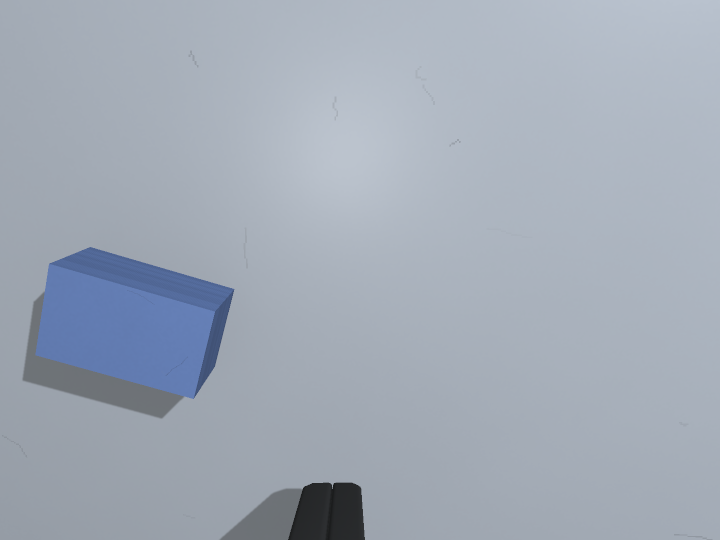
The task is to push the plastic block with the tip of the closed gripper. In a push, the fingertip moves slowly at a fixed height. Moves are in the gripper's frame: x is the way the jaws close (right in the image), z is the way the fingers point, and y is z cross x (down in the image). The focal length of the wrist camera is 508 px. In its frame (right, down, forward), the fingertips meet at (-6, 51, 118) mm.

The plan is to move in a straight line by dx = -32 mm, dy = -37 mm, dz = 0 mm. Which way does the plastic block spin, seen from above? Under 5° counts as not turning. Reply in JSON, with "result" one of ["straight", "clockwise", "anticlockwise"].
{"result": "straight"}
